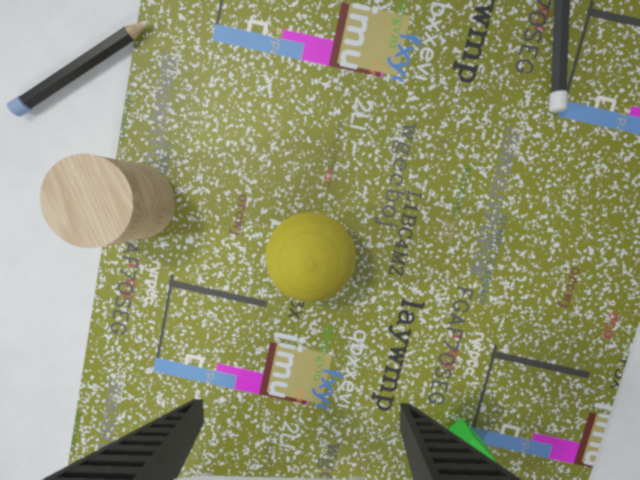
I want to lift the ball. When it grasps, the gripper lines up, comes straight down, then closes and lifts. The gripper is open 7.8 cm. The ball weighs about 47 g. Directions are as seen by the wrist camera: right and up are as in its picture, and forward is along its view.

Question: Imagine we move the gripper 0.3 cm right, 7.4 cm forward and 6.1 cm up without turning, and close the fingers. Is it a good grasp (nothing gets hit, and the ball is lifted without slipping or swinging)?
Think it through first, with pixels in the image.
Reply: Open fingertips: [247, 252] and [378, 254]
Their height above the table: 2.6 cm
Way in: clear.
The fingers overlap it by 2.7 cm from their tips.
Width at the pads: 5.2 cm
Once gripped, the pads press on it head-on.
Weight: about 47 g
Center of mass: [310, 256], 0.2 cm horizontally from the middle of where it's gripped
The pads can hold that.
Answer: Yes

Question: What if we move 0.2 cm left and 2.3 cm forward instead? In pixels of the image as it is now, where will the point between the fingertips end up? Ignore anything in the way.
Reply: [298, 390]
